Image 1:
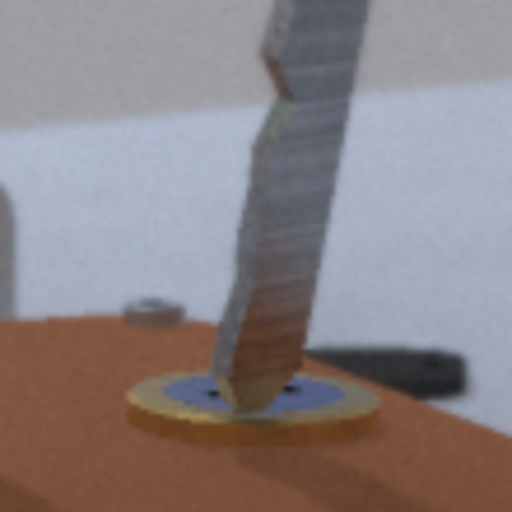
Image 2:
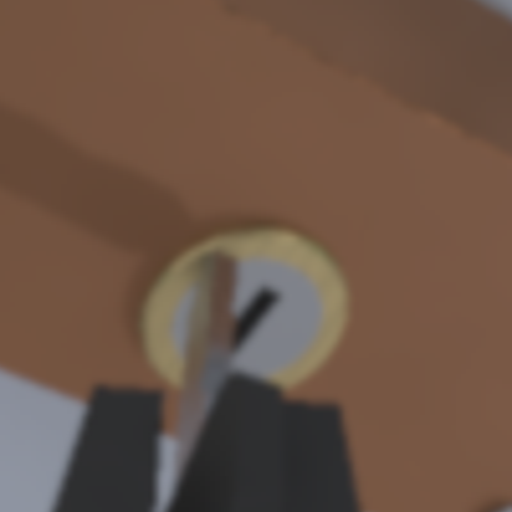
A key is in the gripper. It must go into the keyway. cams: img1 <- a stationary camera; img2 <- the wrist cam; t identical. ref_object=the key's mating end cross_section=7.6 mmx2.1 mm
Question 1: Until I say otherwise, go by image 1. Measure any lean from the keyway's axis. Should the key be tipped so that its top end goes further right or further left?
left
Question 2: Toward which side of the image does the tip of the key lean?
Left
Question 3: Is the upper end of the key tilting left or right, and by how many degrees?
Right, 8 degrees
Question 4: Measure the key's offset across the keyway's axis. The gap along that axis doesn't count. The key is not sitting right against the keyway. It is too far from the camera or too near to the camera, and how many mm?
Too near to the camera, by 7.2 mm.
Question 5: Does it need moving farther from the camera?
Yes.
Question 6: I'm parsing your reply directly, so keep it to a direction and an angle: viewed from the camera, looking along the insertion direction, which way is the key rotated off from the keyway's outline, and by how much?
counterclockwise 13°
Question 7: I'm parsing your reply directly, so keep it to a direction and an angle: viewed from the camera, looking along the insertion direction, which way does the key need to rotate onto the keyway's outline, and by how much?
clockwise 13°
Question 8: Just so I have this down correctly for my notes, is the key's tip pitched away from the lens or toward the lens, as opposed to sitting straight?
Away
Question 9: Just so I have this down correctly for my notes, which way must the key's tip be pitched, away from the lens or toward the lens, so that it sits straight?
Toward
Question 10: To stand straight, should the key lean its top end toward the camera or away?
away
